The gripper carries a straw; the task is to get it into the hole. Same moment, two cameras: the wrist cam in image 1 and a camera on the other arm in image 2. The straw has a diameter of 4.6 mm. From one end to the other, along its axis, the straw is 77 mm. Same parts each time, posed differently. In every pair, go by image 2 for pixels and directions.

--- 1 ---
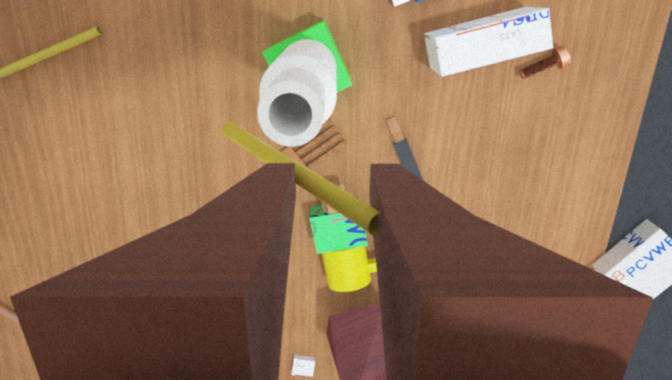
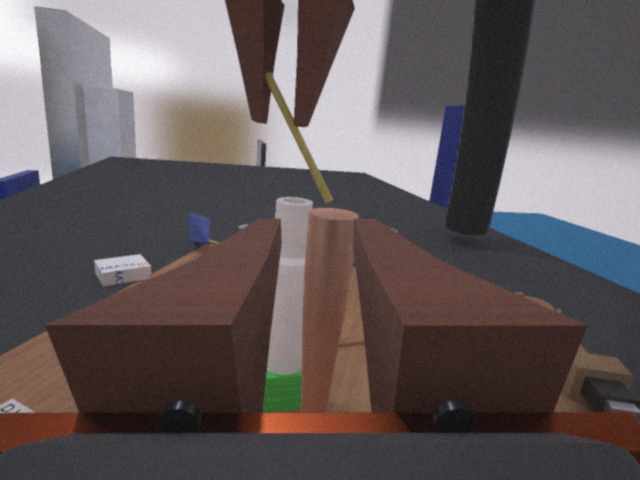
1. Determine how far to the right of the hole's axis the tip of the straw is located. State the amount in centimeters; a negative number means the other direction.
+1.97
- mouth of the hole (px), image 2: (294, 200)

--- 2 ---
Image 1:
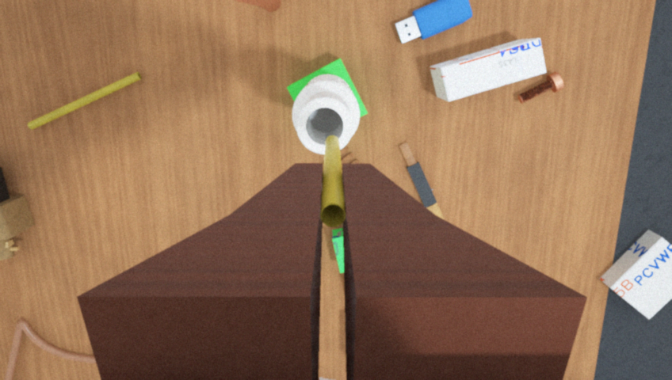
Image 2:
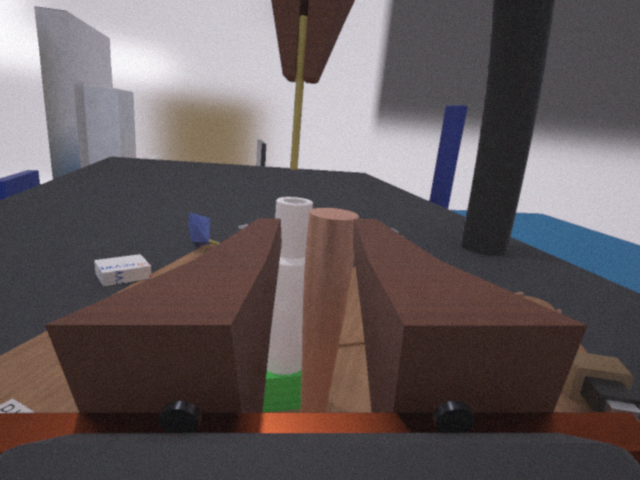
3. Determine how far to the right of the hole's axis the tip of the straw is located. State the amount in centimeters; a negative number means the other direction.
-0.18
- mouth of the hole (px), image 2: (294, 200)

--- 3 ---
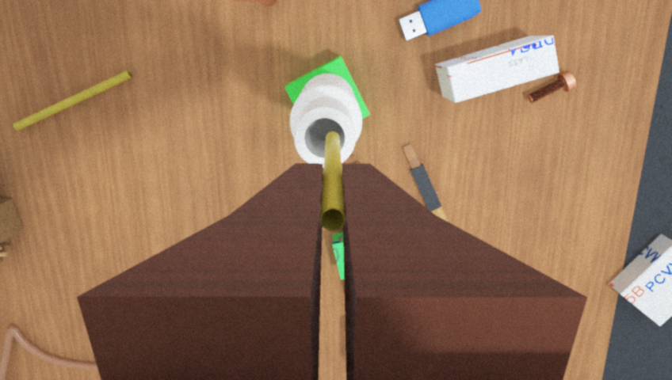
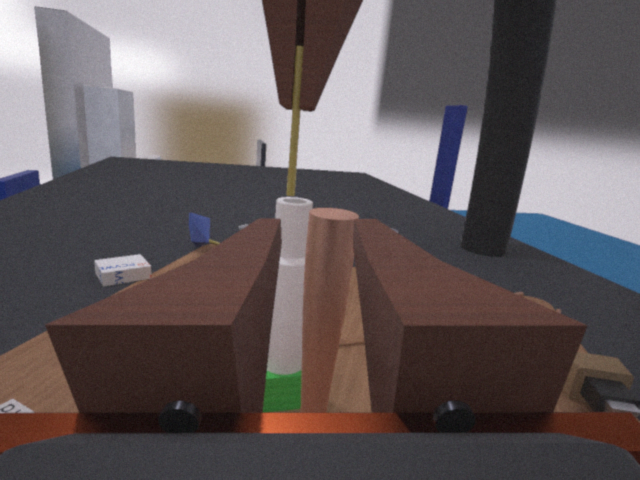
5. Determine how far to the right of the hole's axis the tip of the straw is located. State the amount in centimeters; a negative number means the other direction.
-0.27
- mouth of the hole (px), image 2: (294, 200)

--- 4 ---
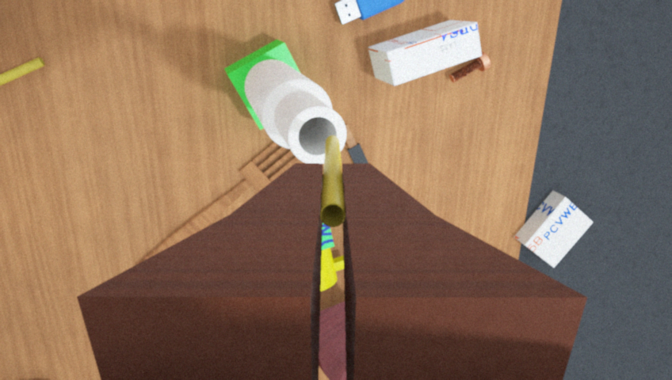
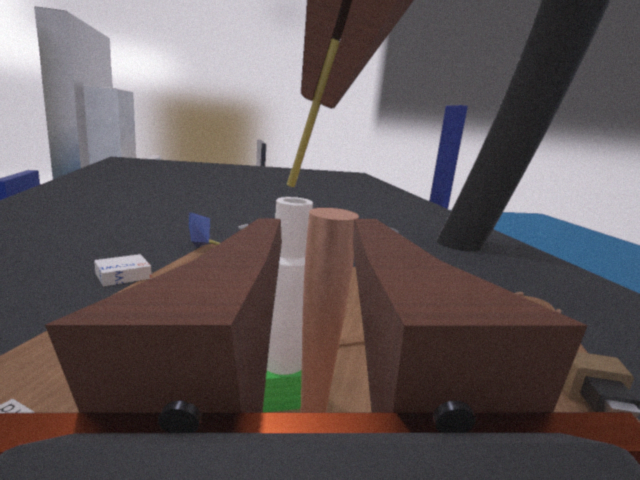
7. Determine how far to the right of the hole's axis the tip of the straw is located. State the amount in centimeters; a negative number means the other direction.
-0.28
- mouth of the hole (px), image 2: (294, 200)

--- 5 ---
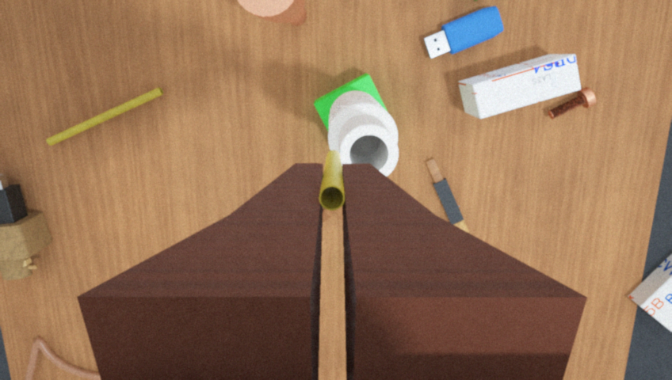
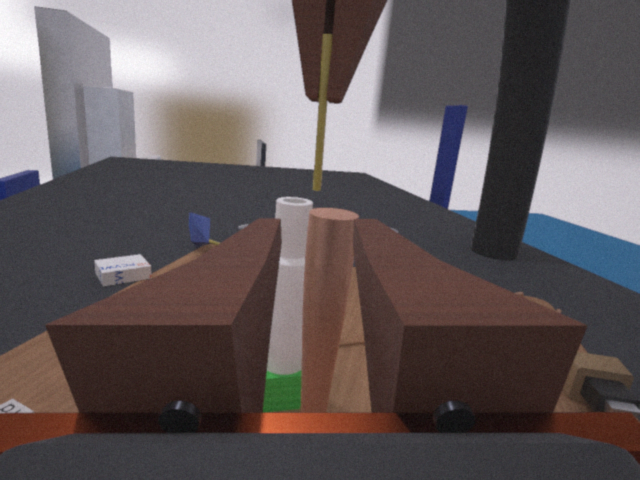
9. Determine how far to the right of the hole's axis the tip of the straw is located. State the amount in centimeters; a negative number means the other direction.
+1.17
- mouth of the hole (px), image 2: (294, 200)

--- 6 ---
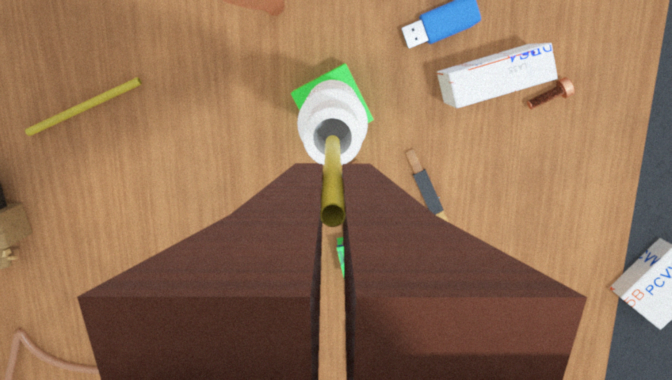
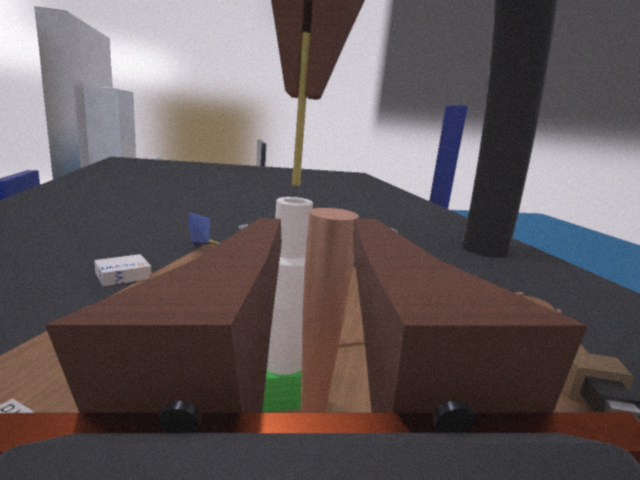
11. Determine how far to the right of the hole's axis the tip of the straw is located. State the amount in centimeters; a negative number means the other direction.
0.00
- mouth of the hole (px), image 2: (294, 200)
